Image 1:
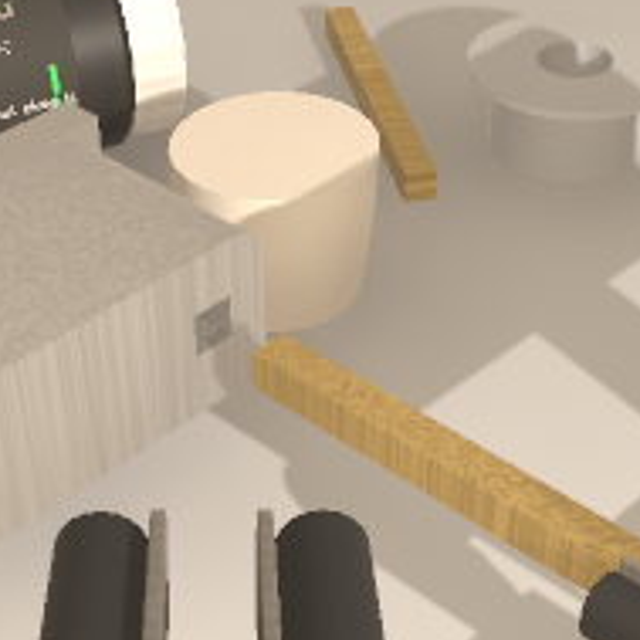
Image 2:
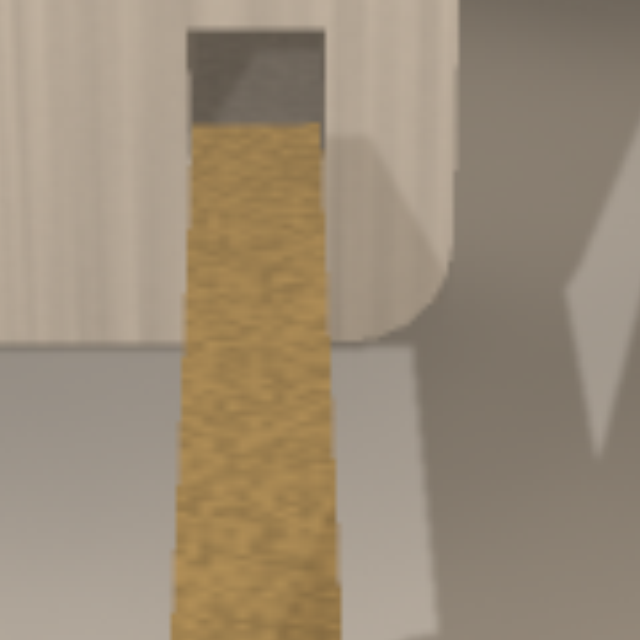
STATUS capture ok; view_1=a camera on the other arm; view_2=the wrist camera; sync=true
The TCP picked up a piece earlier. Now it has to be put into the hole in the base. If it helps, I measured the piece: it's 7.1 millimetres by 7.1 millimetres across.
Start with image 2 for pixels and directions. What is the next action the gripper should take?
It's lined up and straight, so slide it straight in.
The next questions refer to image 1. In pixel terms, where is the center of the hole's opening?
(213, 326)
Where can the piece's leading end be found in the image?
(268, 360)
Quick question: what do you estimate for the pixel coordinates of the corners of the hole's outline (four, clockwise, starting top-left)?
(194, 317), (230, 295), (231, 334), (196, 356)
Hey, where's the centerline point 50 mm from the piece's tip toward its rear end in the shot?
(514, 506)
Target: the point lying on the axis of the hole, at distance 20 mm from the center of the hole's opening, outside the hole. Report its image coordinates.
(300, 377)
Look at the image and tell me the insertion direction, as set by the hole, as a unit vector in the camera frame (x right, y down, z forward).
[-0.69, -0.47, 0.55]
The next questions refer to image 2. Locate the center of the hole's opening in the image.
(256, 94)
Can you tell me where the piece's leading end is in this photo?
(256, 183)
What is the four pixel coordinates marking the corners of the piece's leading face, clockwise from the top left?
(192, 124), (320, 123), (319, 241), (194, 242)
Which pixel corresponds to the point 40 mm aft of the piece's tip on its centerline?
(257, 524)
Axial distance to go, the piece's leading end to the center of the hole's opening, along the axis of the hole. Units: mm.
12.9 mm
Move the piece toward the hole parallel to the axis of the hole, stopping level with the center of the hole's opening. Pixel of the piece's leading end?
(256, 98)
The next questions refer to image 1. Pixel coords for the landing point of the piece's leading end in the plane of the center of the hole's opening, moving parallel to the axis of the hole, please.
(213, 327)
